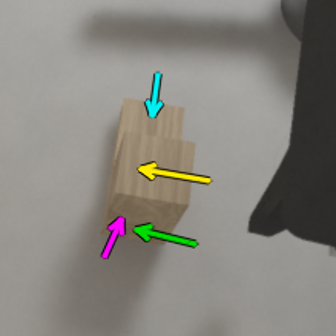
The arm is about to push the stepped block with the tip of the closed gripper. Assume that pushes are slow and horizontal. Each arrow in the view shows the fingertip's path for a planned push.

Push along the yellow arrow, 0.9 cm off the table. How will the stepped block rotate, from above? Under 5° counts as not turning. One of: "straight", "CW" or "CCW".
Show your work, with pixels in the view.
The push goes from (208, 180) to (141, 169).
In the view, it goes mostly left.
The center of mass is at (145, 176). Projected to the push's height, it's at (141, 187).
The push's line passes above the center of mass.
Pushing left, above the center of mass, turns it counterclockwise.
Answer: CCW
